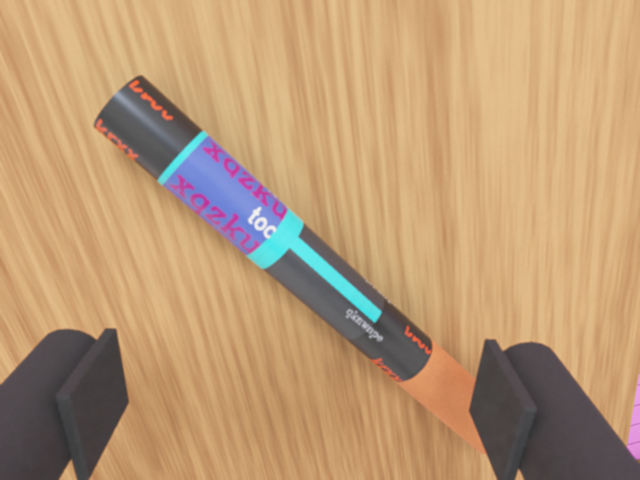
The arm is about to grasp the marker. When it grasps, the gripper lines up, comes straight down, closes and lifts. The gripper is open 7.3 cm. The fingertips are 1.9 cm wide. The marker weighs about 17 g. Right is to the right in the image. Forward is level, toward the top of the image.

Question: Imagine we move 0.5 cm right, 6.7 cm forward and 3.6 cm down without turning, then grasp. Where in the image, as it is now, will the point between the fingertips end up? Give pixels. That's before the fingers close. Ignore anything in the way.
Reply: [322, 21]

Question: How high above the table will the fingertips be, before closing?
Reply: 0.3 cm

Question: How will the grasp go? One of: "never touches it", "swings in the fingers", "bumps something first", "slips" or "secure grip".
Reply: never touches it
